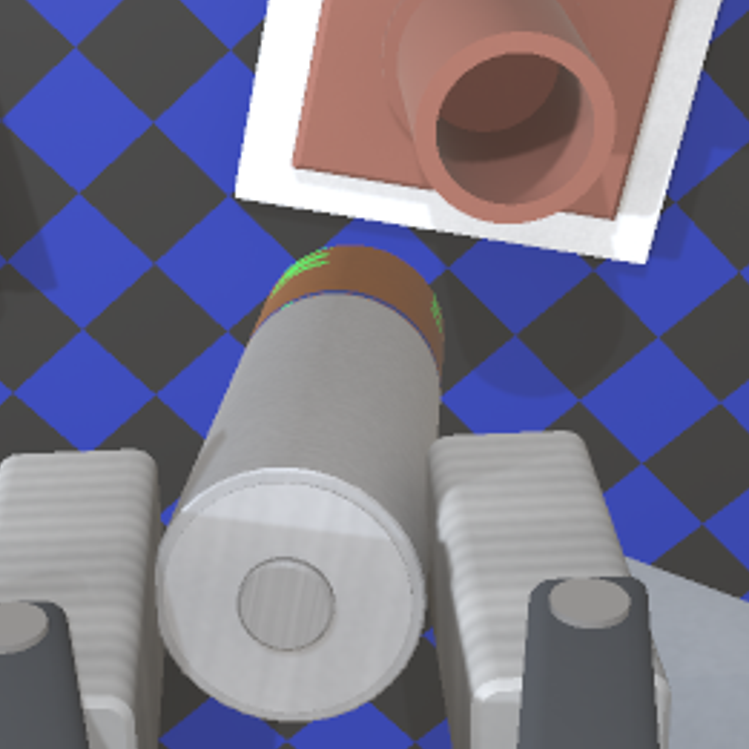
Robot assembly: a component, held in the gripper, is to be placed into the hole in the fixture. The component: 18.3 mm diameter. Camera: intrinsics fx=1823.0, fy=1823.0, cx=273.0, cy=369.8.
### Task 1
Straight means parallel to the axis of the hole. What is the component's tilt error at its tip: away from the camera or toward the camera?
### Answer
The tip is off by 11° away from the camera.
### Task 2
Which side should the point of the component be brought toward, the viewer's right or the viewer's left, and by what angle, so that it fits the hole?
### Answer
The viewer's left, 4°
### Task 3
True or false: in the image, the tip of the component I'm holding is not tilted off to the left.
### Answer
True
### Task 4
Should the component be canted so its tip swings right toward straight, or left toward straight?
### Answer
Left
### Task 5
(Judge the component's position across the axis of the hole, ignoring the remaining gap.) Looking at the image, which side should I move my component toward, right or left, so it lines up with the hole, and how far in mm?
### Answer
Right, 23 mm
